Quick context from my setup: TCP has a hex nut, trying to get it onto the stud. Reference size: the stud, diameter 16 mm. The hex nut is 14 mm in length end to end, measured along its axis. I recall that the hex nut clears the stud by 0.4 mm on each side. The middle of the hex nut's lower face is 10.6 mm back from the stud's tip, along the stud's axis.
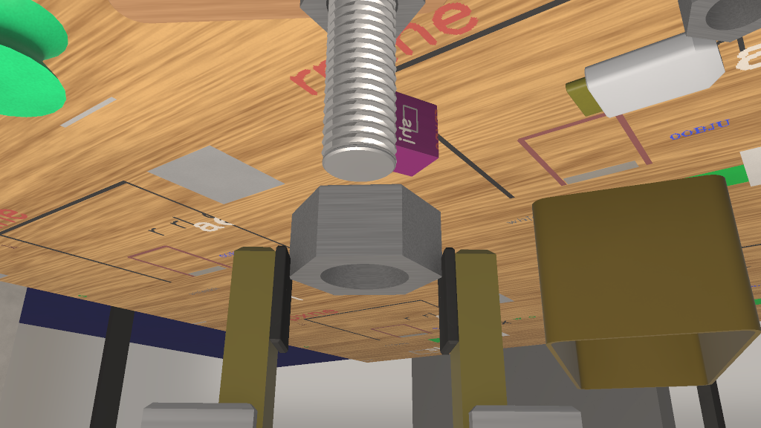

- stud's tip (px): (359, 166)
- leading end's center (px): (365, 211)
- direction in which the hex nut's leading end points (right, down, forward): [0.01, -0.92, 0.38]
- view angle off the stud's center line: 63.0°
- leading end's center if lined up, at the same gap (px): (358, 214)
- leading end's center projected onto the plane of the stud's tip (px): (366, 163)
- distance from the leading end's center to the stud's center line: 0.0020 m
